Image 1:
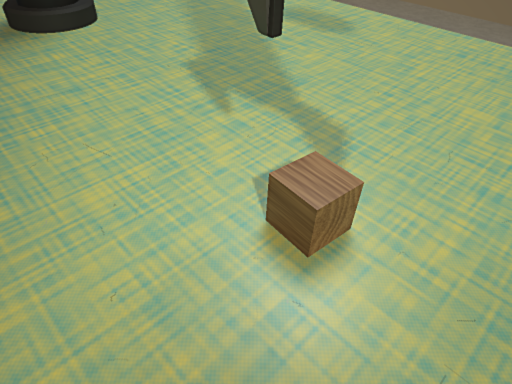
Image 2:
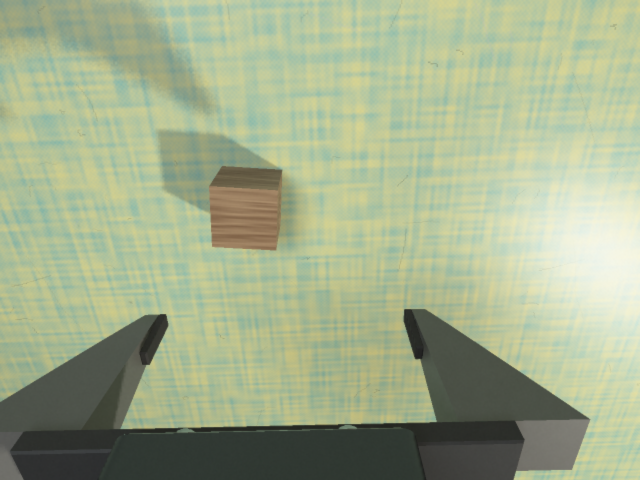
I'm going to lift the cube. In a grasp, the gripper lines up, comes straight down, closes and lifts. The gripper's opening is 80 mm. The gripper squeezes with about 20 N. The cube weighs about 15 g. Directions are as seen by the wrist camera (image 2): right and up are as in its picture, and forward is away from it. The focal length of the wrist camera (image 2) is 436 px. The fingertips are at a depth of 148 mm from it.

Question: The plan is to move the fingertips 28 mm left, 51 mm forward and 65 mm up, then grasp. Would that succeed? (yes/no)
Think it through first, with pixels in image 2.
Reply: Open fingertips: [145, 155] and [320, 152]
Their height above the table: 11 mm
Way in: clear.
Between the pads: nothing. They close 6 mm to the side of it.
Answer: no

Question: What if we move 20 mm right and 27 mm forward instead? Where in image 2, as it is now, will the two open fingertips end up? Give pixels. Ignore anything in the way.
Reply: [240, 306] and [439, 302]

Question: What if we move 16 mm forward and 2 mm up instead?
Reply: [183, 305] and [395, 301]
